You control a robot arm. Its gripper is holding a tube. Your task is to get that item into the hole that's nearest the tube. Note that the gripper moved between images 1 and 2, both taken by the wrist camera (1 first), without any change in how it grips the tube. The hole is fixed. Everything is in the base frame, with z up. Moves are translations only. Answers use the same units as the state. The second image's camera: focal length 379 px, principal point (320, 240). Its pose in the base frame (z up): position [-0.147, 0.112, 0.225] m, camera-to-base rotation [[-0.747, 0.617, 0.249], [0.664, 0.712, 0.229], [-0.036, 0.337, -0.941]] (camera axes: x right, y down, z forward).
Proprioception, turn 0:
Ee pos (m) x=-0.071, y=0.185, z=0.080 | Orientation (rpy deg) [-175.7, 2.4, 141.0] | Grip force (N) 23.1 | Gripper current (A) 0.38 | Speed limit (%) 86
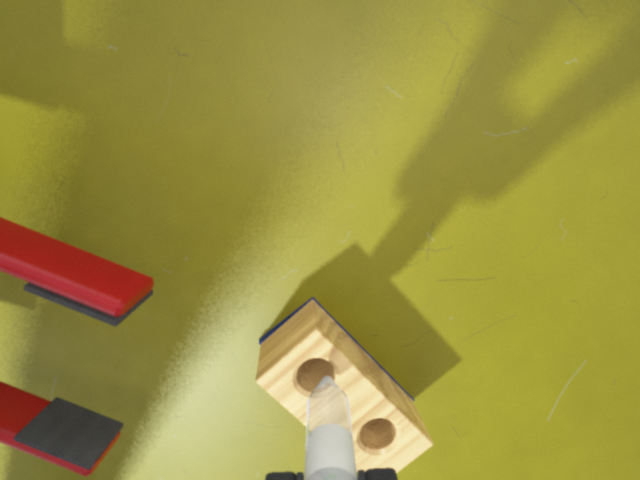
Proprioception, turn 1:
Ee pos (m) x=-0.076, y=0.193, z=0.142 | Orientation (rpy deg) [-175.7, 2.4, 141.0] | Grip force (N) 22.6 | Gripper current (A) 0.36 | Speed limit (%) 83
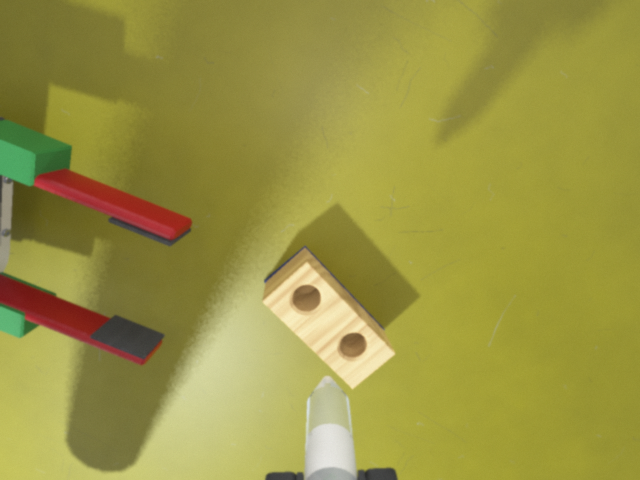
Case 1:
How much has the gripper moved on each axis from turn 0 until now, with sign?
x=-0.005, y=0.008, z=0.062
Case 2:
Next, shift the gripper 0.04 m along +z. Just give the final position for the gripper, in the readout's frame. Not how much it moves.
x=-0.076, y=0.193, z=0.182
